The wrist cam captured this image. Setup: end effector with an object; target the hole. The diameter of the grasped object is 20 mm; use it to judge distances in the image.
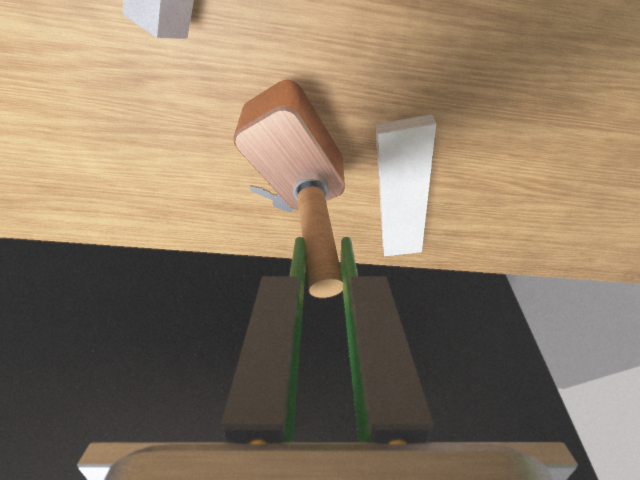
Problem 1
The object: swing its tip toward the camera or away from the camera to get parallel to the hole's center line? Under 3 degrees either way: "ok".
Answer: ok
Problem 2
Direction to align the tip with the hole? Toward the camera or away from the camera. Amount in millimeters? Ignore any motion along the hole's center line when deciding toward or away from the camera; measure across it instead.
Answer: away, 3.6 mm
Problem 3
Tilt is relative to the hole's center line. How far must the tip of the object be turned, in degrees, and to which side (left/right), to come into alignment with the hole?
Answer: 8 degrees, right
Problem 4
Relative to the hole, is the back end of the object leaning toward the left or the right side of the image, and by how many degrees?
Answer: Toward the right side, 8 degrees
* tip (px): [311, 197]
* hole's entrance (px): [310, 192]
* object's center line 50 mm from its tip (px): [320, 252]
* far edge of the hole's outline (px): [310, 202]
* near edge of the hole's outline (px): [311, 182]
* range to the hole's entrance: 22.7 cm
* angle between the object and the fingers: 23 degrees
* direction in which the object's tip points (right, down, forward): [-0.14, -0.77, 0.62]
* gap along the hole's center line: 8.6 mm
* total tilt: 8 degrees
